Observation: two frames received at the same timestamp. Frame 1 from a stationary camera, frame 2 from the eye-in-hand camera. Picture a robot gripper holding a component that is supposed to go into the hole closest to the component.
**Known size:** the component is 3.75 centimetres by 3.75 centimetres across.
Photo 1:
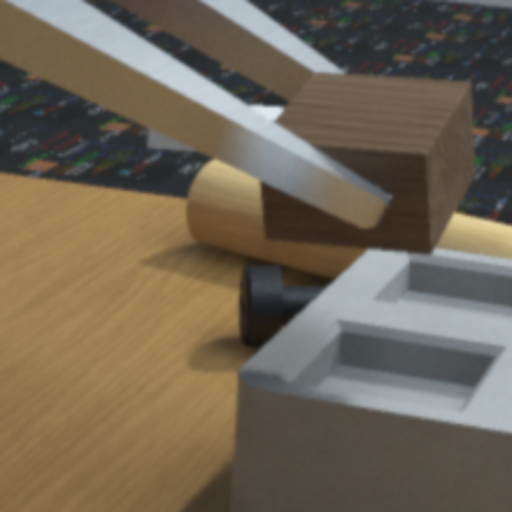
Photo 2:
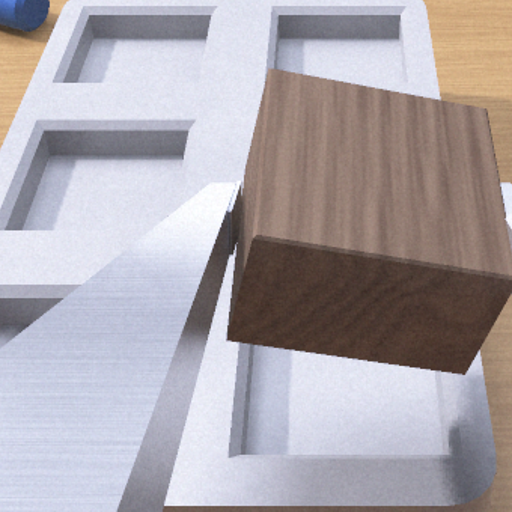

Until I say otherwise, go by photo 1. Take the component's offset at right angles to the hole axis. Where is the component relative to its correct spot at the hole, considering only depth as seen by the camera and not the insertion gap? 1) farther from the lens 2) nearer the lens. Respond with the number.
1

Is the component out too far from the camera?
Yes

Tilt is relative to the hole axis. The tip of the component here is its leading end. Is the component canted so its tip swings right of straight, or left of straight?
Right

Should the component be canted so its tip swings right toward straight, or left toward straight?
Left

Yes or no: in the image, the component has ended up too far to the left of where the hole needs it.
Yes

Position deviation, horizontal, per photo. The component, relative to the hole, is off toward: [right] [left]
Left

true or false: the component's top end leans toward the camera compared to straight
true
